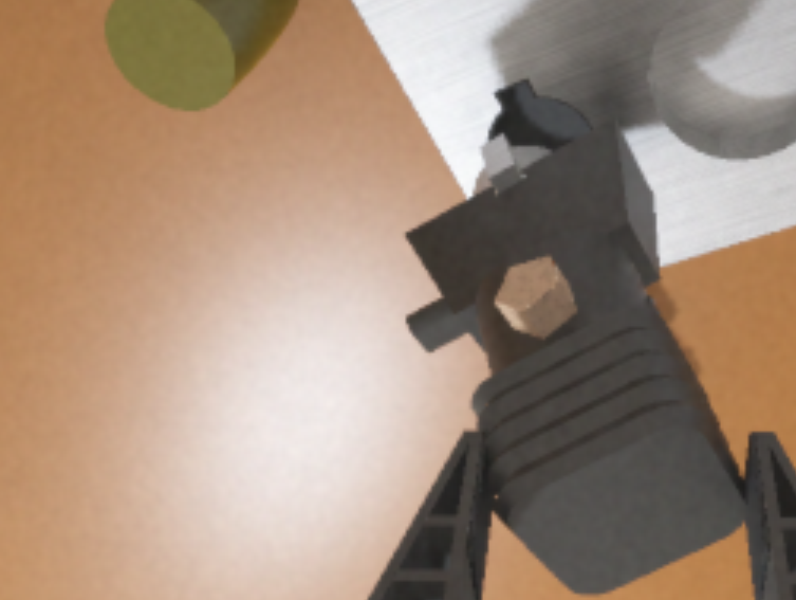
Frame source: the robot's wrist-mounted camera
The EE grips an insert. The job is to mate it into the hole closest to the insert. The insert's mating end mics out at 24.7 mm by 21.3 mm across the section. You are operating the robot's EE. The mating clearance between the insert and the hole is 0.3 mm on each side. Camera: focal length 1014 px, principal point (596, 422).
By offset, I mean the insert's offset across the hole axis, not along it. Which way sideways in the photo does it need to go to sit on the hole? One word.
right
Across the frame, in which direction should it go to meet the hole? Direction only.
right
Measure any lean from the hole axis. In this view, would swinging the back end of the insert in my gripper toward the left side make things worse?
No
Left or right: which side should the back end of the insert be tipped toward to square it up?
Left
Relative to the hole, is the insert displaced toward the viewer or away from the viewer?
Away from the viewer
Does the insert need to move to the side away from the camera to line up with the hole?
No
